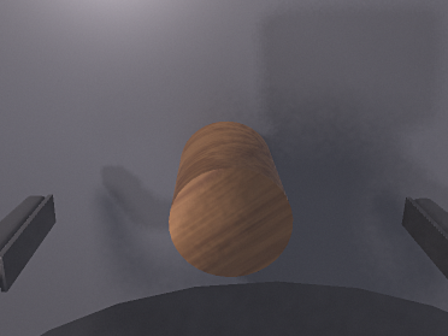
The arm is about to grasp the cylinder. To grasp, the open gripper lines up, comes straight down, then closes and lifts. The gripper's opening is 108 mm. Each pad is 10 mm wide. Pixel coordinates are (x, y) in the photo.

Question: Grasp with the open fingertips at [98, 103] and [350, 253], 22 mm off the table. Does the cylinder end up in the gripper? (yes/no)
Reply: yes
